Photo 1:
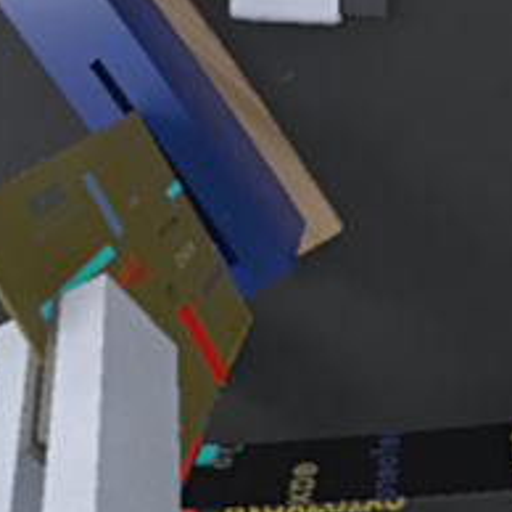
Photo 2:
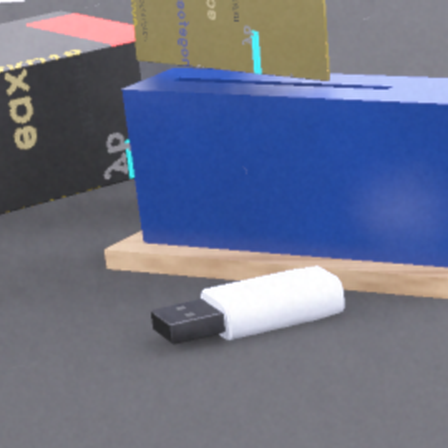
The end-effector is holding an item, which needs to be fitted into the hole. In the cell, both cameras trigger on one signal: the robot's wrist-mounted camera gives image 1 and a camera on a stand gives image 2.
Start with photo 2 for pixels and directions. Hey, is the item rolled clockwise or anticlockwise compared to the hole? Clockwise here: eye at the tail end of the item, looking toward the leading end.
clockwise

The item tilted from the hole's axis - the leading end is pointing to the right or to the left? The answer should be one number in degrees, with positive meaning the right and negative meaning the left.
-2.0

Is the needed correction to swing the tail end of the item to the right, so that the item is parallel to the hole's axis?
no

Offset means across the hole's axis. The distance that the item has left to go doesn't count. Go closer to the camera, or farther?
Closer.
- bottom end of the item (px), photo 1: (194, 216)
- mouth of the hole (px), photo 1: (166, 164)
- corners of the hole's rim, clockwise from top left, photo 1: (88, 65), (98, 57), (241, 262), (230, 269)
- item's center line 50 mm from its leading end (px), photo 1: (128, 292)
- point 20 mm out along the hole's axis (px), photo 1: (143, 187)
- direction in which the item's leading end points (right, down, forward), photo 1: [0.34, -0.37, 0.87]
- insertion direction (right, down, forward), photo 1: [0.31, -0.39, 0.87]
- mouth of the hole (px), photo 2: (280, 83)
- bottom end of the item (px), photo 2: (231, 70)
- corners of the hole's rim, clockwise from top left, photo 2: (171, 80), (179, 77), (393, 86), (386, 89)
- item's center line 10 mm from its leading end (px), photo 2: (227, 26)
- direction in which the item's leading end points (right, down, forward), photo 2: [0.04, 0.90, 0.44]
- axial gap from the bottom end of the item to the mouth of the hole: 2.2 mm
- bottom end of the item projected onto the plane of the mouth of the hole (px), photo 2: (232, 80)
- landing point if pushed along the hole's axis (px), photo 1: (196, 213)

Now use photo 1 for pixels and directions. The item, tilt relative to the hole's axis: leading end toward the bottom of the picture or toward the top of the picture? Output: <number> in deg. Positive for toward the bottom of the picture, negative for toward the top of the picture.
1.3

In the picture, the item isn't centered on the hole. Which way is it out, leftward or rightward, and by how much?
Rightward, 7.4 mm
